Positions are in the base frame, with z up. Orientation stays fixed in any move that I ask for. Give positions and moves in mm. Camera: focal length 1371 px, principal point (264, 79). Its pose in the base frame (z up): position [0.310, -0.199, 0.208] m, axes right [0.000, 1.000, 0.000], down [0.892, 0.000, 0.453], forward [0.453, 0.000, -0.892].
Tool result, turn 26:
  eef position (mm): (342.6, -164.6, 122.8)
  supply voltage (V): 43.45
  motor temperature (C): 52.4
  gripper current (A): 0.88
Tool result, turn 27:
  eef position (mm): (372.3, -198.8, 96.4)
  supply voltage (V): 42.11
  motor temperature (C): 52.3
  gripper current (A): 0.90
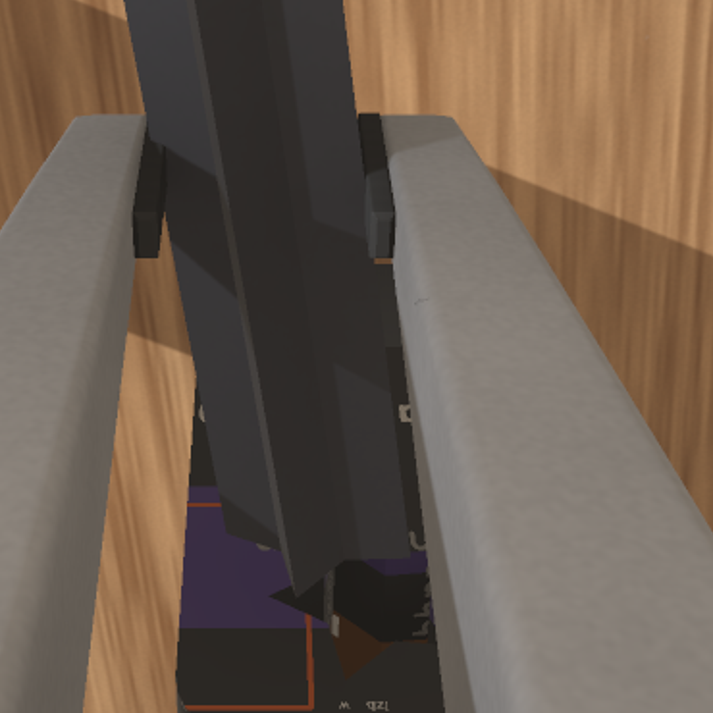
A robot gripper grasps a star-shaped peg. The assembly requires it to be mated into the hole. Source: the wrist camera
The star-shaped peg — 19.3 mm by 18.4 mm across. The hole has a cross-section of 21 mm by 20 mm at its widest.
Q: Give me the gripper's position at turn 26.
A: (342.6, -164.6, 122.8)

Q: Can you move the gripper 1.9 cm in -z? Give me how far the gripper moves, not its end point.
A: (0.0, 0.0, -19.0)

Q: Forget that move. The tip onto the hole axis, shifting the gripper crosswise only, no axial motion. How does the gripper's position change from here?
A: (0.0, 5.2, 0.3)
